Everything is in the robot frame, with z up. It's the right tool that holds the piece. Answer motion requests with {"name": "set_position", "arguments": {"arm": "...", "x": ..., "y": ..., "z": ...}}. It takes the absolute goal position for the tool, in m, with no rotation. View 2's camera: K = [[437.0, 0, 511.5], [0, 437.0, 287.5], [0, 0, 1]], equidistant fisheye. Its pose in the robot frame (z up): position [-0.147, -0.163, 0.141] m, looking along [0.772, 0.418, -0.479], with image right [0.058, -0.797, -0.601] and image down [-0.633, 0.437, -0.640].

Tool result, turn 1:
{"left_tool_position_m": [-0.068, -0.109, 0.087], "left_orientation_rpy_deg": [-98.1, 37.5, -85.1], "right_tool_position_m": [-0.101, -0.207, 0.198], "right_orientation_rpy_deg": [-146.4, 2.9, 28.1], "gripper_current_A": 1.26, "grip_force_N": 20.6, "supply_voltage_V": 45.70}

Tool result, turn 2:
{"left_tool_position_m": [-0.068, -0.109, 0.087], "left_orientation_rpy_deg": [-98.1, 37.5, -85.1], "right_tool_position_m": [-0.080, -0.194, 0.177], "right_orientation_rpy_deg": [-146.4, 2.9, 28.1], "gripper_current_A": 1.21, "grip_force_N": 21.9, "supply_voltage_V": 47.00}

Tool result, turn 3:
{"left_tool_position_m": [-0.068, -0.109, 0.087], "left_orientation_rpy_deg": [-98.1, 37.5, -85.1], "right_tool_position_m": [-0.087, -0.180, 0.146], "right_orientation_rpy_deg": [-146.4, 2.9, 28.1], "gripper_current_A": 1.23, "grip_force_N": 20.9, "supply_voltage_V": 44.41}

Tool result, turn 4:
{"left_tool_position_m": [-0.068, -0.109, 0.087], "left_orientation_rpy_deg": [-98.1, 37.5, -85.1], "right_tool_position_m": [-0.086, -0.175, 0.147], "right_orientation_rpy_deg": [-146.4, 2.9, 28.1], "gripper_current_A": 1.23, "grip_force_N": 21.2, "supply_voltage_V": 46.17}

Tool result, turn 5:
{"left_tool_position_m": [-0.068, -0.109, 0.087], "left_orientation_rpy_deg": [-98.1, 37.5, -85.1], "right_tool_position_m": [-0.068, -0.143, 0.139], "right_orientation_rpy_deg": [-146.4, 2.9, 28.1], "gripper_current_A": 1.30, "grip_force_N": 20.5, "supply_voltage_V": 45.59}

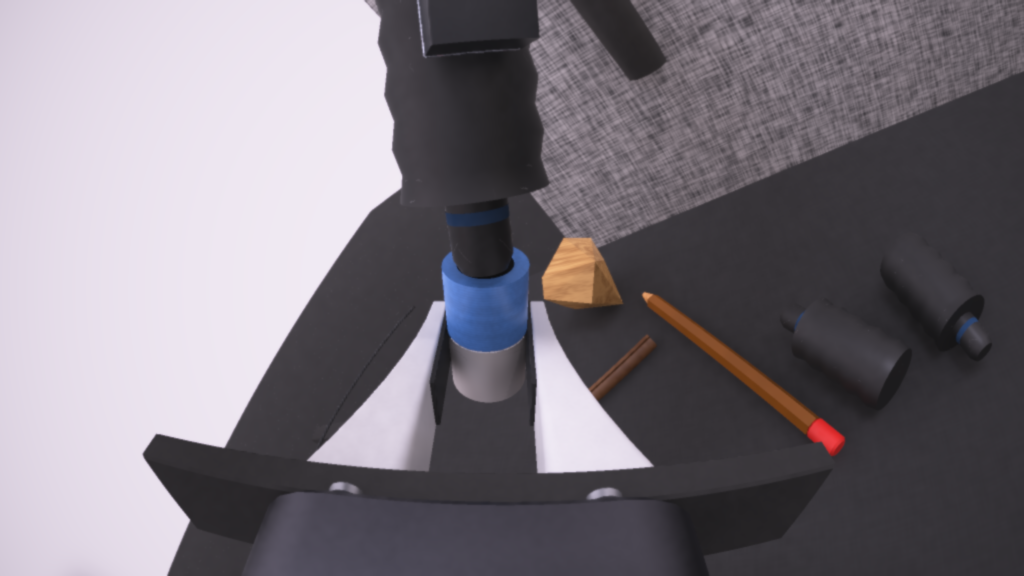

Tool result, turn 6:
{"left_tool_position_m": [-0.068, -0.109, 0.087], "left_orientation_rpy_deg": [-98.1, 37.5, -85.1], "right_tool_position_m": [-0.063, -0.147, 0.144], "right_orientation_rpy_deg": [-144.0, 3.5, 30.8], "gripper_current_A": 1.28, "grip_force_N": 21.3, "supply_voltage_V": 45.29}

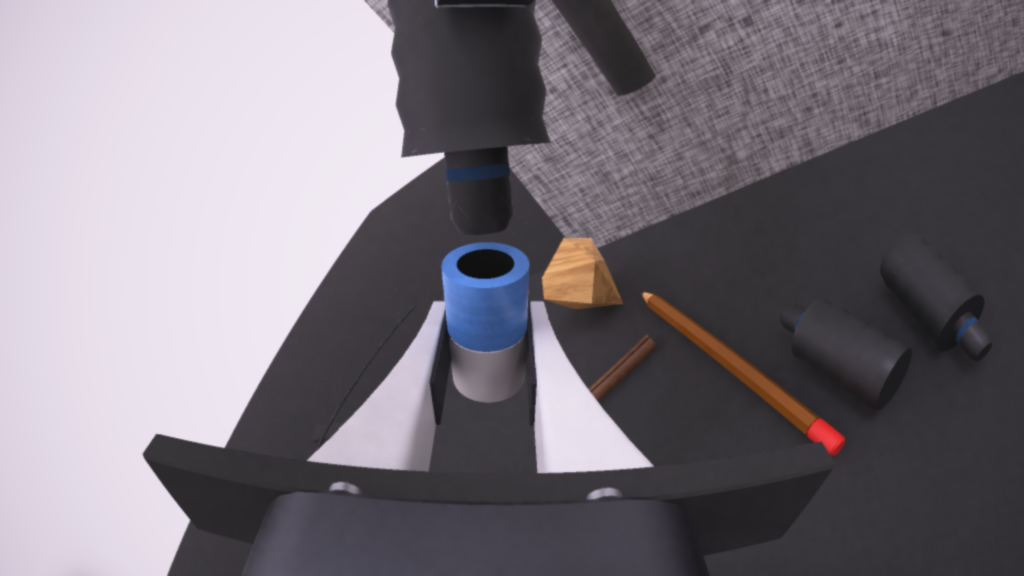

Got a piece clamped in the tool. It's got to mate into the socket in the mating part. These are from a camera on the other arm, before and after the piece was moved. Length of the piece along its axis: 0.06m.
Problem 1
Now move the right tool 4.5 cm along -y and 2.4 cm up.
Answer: {"name": "set_position", "arguments": {"arm": "right", "x": -0.063, "y": -0.192, "z": 0.168}}
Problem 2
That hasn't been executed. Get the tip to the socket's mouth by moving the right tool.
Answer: {"name": "set_position", "arguments": {"arm": "right", "x": -0.061, "y": -0.141, "z": 0.137}}
